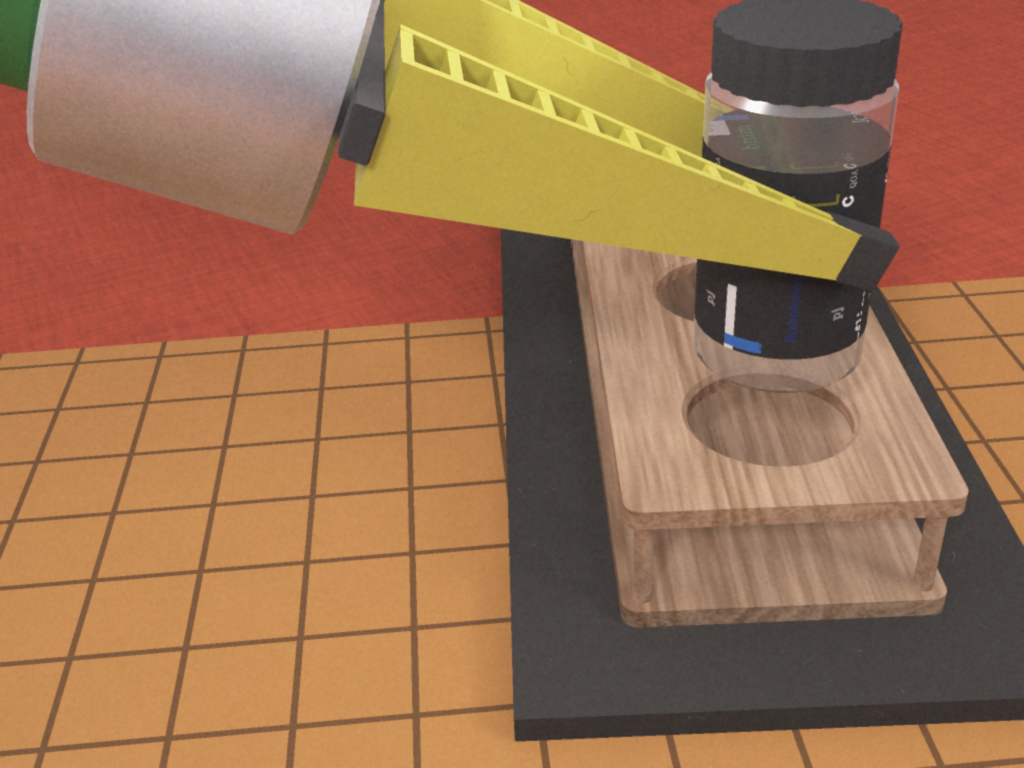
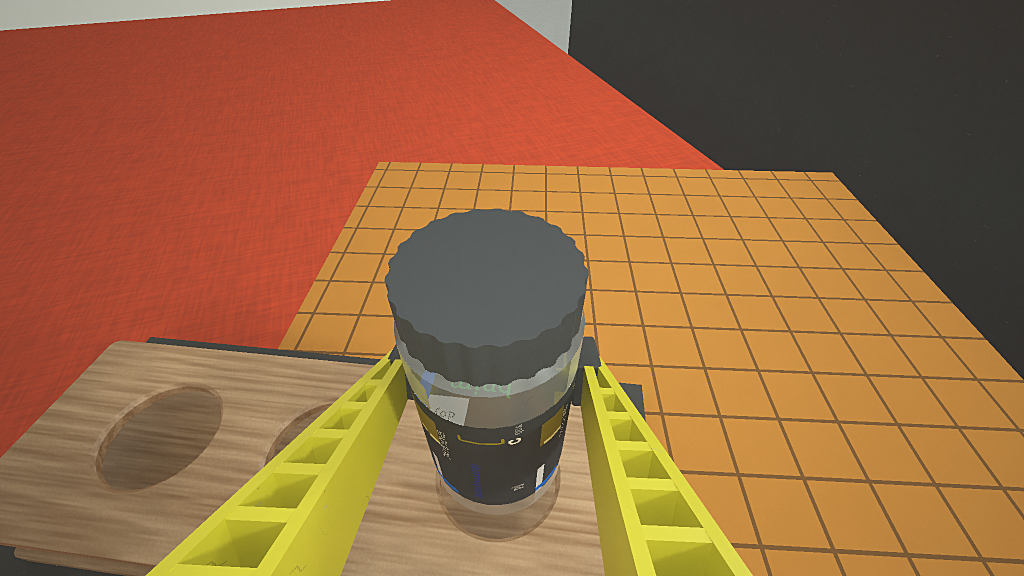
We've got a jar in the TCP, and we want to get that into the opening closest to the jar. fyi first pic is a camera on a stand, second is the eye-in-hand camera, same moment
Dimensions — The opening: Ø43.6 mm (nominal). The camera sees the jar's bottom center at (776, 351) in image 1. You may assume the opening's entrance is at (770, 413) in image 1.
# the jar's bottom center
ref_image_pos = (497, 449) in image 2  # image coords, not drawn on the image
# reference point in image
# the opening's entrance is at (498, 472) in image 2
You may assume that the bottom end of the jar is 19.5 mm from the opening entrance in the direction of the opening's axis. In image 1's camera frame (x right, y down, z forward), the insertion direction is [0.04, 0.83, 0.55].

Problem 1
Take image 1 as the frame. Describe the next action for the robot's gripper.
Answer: It's lined up and straight, so slide it straight in.
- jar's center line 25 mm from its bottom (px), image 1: (784, 264)
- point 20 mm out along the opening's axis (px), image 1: (776, 348)
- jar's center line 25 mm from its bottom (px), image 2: (495, 413)
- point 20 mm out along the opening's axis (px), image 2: (496, 448)
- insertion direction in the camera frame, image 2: [0.00, 0.70, 0.71]
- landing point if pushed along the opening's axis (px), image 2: (499, 472)
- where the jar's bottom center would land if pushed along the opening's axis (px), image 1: (770, 414)
